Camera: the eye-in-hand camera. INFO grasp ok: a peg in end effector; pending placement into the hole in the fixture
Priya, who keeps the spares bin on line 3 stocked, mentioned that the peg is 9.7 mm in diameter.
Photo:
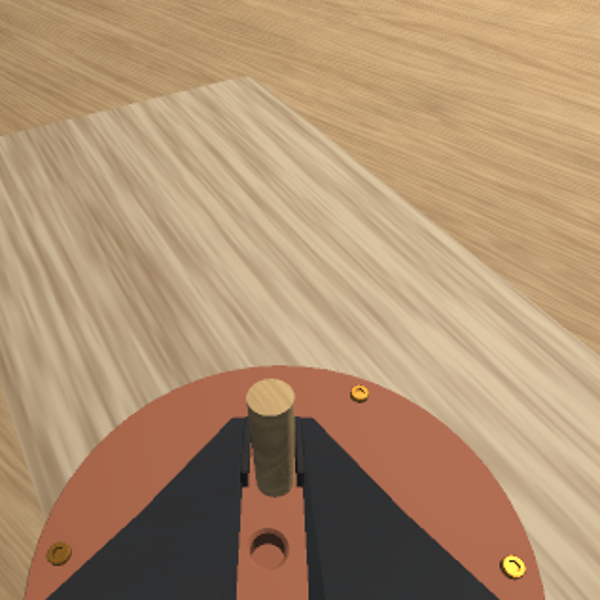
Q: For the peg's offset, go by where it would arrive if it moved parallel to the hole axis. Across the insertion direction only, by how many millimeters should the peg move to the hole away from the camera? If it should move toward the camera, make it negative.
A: -10.7 mm
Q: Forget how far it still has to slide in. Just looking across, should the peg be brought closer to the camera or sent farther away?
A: closer
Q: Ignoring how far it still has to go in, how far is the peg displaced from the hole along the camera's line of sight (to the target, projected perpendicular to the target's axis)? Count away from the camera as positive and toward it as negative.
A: +10.7 mm
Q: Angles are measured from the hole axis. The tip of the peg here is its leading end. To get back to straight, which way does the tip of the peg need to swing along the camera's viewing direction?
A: Away from the camera
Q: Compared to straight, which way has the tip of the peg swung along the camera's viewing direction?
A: Toward the camera
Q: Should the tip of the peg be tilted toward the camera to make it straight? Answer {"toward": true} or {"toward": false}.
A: {"toward": false}
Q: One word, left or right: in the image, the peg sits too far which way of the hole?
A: right
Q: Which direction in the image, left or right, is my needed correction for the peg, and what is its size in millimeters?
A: Left, 2.1 mm
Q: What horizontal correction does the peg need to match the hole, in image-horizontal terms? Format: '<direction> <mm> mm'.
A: left 2.1 mm
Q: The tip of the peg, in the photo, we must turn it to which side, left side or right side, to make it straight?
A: left
